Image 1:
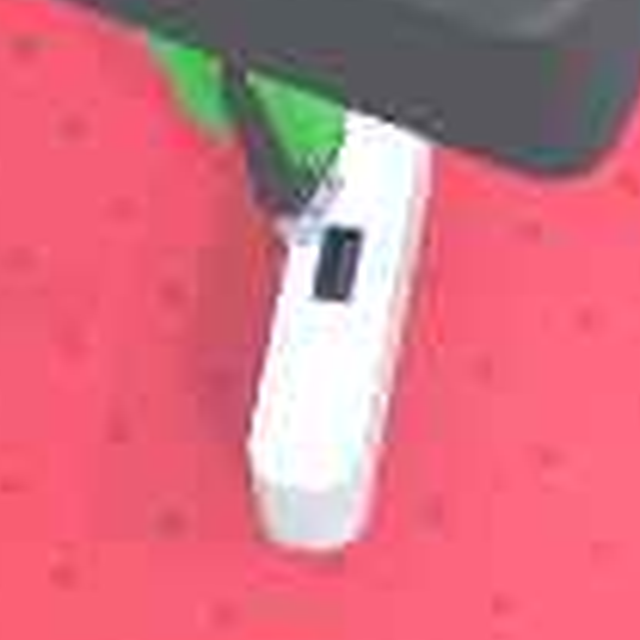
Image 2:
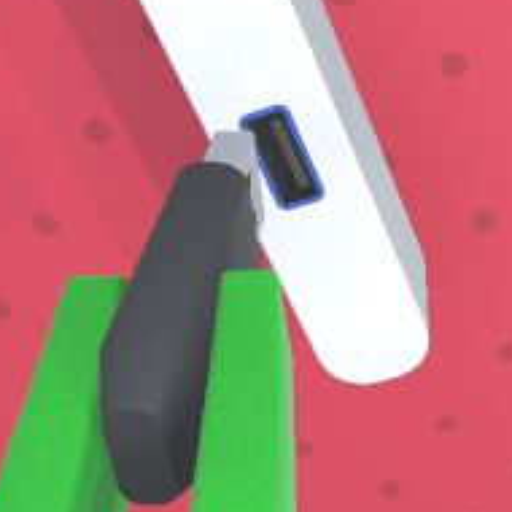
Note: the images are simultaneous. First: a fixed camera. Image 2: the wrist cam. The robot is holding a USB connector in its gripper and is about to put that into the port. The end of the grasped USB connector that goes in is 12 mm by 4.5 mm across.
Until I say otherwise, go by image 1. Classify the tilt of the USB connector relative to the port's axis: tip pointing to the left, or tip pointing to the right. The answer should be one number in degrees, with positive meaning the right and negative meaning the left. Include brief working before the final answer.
Tip at [315, 213]
10 mm back along its center line: [304, 176]
If it were straight, that would be at [311, 176]
The difference has a component of 6.6 px to the left
At about 6.91 px/mm, that's 6.6 / 6.91 = 1.0 mm
Its tail end leans asin(1.0 / 10) = 6° that way, so its tip points to the right
=> 6

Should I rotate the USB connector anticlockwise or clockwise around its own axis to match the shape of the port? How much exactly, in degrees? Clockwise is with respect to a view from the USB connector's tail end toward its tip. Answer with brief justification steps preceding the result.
Across its tip, its midline runs from [302, 209] to [329, 218]
Matched to the port, that would run from [300, 213] to [330, 214]
So it's rolled about 17° clockwise
=> 17° anticlockwise

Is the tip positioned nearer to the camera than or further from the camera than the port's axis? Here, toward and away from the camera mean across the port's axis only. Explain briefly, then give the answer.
Image 1: tip at [315, 213], port at [337, 263]
Image 2: tip at [240, 175], port at [283, 158]
Let g be the gap along the axis, d the offset away from image 1's camera, and s the offset to the right in image 1
s ≈ -2.4 mm
In image 1 it looks 7.6 mm out along the axis: 0.53 g + 0.84 d = 7.6
In image 2 it looks 2.8 mm out along the axis: 0.46 g - 0.62 d - 0.64 s = 2.8
Solving: g = 8.1 mm, d = 4.0 mm
=> further
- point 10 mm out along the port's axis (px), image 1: [333, 227]
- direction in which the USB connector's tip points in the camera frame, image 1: [0.15, 0.45, 0.88]
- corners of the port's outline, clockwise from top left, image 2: [244, 121], [282, 109], [320, 194], [283, 205]
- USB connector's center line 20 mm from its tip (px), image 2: [206, 272]
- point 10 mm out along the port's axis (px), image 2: [276, 197]
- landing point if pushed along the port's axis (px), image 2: [247, 144]
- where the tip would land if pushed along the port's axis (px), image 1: [319, 243]
